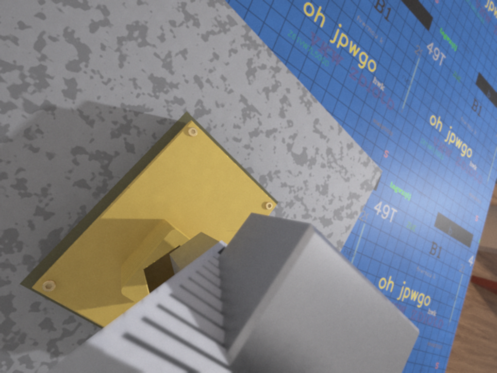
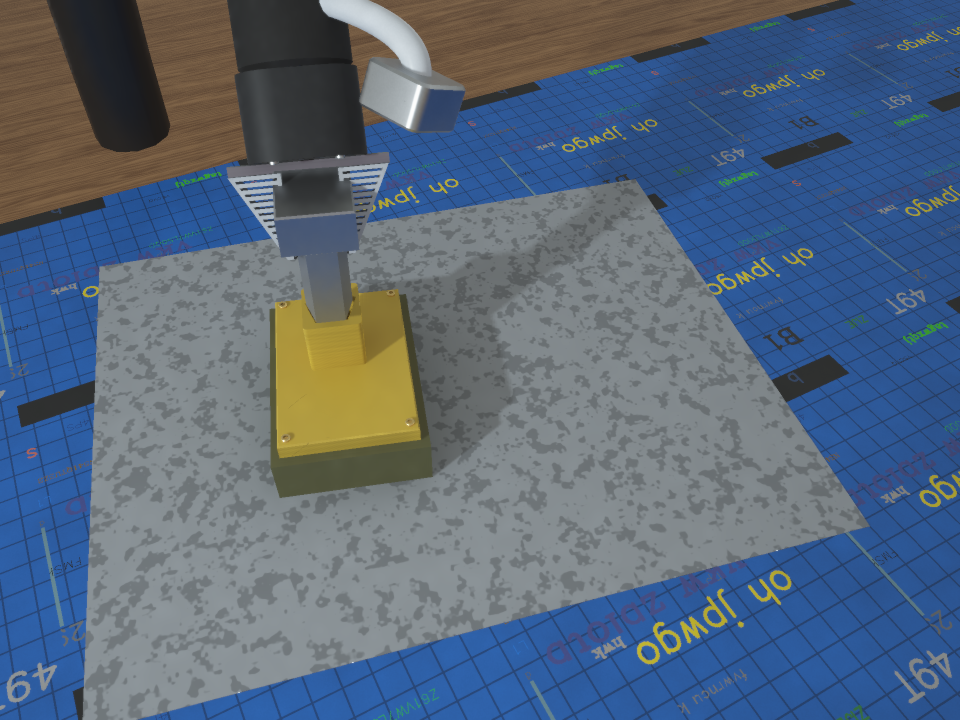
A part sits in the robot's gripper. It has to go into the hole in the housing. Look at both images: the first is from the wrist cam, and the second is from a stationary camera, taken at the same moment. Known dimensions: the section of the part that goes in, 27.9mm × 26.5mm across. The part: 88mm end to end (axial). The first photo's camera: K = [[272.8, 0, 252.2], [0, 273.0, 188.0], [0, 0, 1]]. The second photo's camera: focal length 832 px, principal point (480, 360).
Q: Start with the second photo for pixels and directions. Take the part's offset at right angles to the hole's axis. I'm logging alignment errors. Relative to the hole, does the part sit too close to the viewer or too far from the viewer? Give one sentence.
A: It sits too close to the viewer.
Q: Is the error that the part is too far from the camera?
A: No
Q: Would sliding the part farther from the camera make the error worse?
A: No
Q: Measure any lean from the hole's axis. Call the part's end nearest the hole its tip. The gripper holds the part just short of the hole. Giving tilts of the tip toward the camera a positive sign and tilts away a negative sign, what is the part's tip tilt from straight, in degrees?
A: -2°
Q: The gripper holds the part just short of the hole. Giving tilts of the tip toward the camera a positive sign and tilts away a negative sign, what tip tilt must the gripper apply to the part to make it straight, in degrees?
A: +2°
